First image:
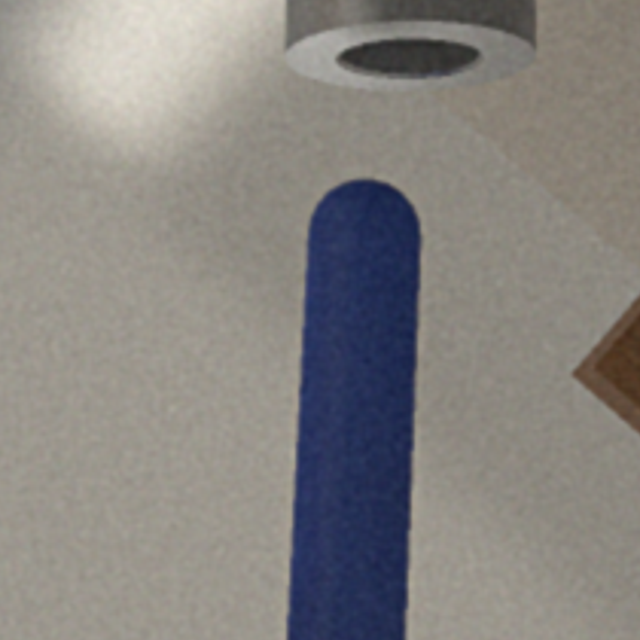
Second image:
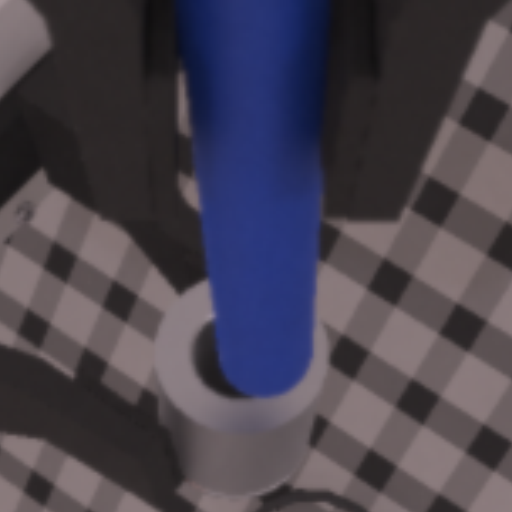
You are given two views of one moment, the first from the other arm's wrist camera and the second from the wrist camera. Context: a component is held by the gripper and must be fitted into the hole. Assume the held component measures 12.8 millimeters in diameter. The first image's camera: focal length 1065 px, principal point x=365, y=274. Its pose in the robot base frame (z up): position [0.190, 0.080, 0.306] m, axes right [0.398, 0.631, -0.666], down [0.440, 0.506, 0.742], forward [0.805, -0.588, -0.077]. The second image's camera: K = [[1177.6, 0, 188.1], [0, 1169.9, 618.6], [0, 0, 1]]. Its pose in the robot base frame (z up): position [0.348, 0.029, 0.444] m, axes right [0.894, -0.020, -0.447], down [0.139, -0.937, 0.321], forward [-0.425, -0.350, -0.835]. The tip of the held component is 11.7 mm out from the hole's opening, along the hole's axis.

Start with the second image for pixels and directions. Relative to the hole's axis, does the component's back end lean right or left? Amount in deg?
4° left

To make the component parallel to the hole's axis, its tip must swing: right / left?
left

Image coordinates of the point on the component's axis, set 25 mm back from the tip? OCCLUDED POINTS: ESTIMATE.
x=262, y=281

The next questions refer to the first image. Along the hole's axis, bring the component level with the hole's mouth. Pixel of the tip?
x=367, y=78

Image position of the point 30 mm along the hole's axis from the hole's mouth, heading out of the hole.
x=410, y=342

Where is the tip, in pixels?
x=367, y=180

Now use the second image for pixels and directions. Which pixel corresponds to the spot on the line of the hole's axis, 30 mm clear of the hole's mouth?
x=250, y=248

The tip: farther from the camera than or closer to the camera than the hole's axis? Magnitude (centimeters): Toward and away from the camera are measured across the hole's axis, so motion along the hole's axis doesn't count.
0.80 cm closer

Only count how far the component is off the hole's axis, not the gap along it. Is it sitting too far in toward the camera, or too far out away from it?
Too far in toward the camera

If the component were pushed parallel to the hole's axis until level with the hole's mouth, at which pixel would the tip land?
x=261, y=403

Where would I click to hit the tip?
x=266, y=370

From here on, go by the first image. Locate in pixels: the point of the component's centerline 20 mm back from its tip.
x=359, y=357

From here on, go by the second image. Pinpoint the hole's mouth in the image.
x=241, y=352

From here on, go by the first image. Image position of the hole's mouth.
x=410, y=60

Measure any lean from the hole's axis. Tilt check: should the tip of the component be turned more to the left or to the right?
left
